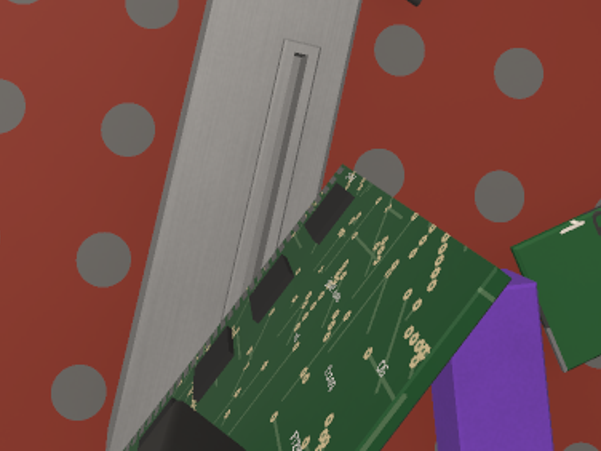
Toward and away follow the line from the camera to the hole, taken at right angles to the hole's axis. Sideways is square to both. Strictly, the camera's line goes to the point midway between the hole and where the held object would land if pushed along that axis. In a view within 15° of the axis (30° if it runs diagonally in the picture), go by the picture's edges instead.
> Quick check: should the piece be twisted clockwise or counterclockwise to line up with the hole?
counterclockwise

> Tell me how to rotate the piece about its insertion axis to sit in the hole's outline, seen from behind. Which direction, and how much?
Counterclockwise, 24 degrees

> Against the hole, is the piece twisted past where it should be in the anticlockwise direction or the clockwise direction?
clockwise

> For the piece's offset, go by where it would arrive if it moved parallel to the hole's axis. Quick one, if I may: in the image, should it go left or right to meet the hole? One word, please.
right

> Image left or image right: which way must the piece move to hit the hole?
Image right

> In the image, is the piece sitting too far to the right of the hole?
No

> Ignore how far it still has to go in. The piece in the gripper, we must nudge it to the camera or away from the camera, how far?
To the camera, 8 mm.

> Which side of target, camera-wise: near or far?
Far.

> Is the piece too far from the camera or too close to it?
Too far from the camera, by 8 mm.

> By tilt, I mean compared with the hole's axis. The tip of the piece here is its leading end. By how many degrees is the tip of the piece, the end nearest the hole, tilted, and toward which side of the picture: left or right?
6° to the right

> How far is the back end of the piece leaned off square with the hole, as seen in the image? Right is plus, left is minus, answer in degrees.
-6°
